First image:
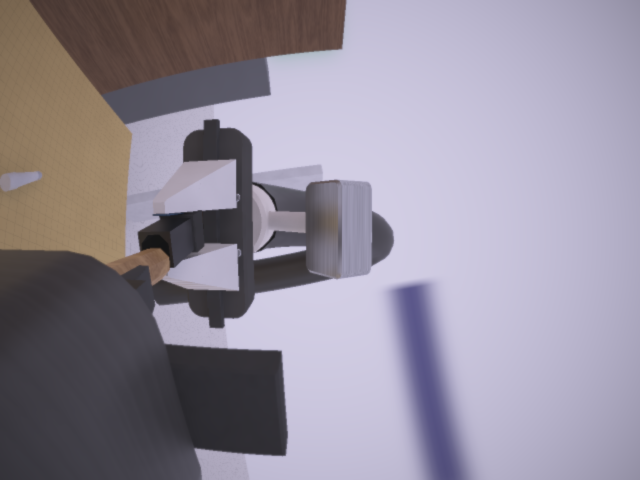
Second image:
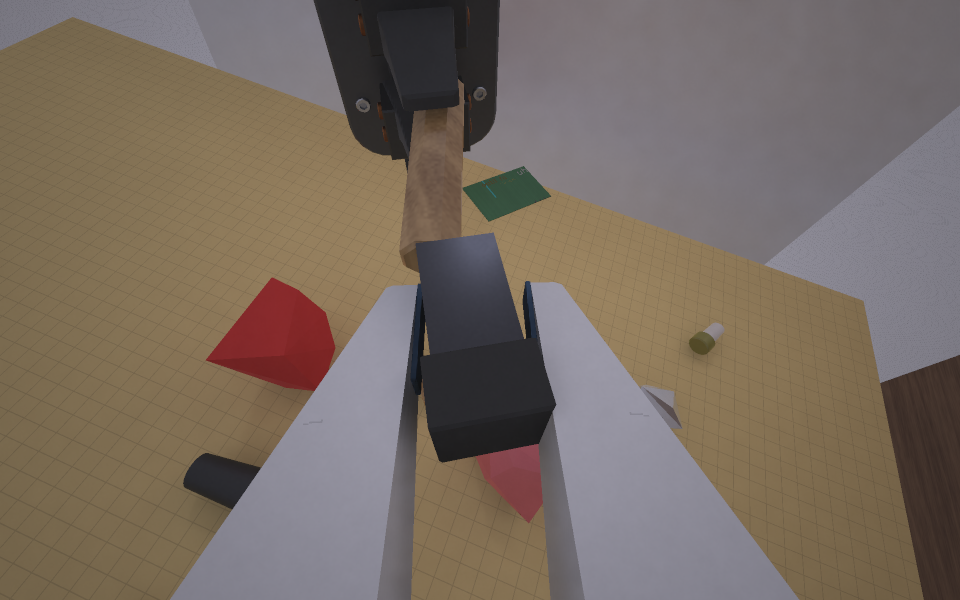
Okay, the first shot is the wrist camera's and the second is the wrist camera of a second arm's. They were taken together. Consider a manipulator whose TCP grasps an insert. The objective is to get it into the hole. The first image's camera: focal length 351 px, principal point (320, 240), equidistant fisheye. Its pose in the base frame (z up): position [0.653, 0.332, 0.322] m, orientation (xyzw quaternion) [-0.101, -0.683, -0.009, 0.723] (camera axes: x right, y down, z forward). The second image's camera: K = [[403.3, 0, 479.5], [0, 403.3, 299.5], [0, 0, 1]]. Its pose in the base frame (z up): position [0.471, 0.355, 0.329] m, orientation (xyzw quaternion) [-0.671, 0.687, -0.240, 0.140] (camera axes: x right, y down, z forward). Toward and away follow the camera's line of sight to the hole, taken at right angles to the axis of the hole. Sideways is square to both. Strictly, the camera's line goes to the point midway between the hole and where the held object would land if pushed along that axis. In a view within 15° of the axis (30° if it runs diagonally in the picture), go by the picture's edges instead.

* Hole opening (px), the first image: (155, 249)
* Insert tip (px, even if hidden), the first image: (156, 263)
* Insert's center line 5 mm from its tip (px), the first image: (152, 265)
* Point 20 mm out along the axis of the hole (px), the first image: (132, 266)
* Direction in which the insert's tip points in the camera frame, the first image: [-0.13, -0.09, 0.99]
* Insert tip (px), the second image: (430, 261)
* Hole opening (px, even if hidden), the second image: (456, 263)
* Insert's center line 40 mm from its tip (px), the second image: (438, 127)
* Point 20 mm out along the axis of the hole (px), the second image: (443, 198)
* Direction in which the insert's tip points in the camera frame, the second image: [0.00, 0.89, -0.46]
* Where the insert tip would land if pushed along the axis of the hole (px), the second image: (431, 266)
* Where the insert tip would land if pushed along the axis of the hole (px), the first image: (157, 262)
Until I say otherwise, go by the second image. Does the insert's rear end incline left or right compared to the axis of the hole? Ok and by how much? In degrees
Right, 11°
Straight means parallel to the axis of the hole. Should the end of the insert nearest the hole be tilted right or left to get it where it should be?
right
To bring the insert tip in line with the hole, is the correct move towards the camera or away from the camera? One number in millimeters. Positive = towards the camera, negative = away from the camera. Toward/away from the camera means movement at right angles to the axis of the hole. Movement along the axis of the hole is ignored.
-0.3
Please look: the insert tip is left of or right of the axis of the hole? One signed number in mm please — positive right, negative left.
-5.3
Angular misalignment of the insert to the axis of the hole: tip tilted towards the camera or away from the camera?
Away
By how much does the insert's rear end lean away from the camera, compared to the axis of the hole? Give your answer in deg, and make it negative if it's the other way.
-7
